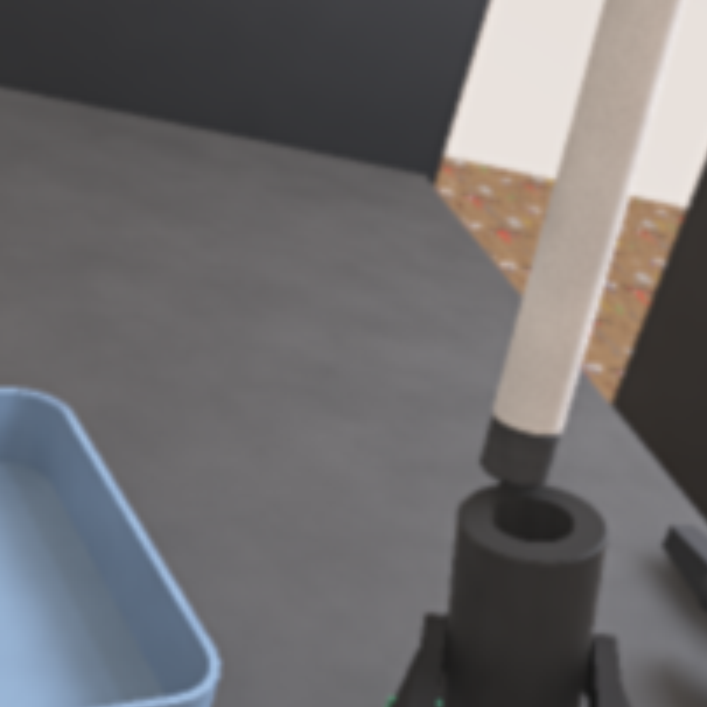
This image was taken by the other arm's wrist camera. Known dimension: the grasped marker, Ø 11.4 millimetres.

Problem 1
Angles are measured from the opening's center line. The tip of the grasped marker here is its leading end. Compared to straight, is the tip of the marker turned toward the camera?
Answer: Yes
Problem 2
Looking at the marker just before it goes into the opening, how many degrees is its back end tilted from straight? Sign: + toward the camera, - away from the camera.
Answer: -9°
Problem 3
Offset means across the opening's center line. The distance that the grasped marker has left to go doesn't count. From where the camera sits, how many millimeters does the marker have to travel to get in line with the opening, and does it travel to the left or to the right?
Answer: 4.1 mm, to the right
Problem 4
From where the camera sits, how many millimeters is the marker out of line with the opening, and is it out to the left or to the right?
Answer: 4.1 mm, to the left
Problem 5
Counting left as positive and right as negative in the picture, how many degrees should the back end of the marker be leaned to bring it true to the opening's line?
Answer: 8°
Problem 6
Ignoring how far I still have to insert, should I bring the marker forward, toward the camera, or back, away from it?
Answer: I should bring it forward.
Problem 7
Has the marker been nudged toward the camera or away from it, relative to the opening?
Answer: Away from it
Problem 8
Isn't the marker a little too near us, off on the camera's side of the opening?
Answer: No
